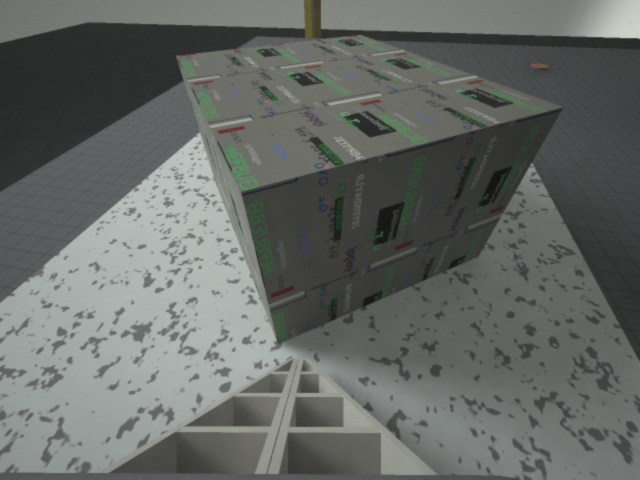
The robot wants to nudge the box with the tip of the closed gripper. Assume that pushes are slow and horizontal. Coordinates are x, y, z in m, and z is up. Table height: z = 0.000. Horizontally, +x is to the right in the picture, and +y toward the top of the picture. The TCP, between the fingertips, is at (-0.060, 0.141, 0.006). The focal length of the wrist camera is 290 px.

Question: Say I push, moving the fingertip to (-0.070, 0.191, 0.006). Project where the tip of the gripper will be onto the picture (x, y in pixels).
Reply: (285, 274)

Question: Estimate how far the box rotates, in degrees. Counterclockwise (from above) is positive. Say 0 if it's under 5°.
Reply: -10

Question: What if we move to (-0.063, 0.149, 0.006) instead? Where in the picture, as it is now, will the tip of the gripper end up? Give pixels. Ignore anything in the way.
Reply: (292, 349)

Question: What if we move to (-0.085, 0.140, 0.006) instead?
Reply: (240, 371)
